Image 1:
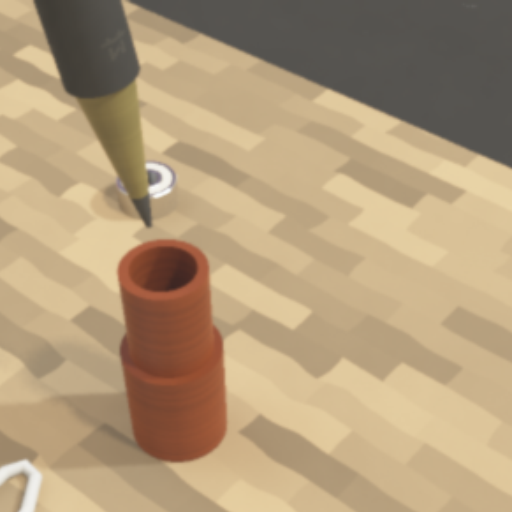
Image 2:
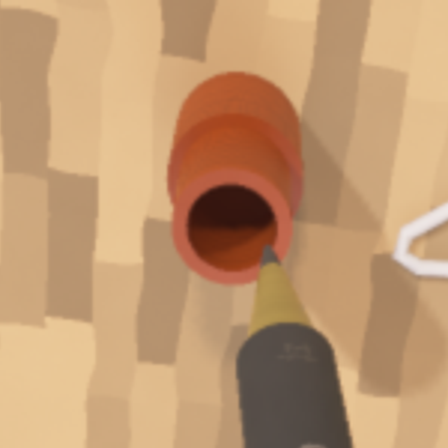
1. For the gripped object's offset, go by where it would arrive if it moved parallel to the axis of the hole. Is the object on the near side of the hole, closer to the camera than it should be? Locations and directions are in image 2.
Yes
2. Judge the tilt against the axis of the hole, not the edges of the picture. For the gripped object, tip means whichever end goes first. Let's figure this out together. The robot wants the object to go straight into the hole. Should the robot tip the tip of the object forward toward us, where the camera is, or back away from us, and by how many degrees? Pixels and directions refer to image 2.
Back away from us, 8 degrees.
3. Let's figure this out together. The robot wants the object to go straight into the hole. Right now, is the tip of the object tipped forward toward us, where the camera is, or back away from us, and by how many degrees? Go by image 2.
Forward toward us, 8 degrees.
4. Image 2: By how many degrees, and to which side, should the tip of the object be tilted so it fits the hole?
5° to the right
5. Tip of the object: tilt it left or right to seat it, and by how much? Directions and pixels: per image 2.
Right by 5°
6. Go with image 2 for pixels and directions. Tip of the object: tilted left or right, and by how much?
Left by 5°
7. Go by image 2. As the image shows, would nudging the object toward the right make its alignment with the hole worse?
Yes
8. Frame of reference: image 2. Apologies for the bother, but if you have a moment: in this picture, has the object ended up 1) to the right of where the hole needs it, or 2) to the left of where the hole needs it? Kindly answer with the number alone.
1
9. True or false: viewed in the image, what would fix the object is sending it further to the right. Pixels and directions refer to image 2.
False
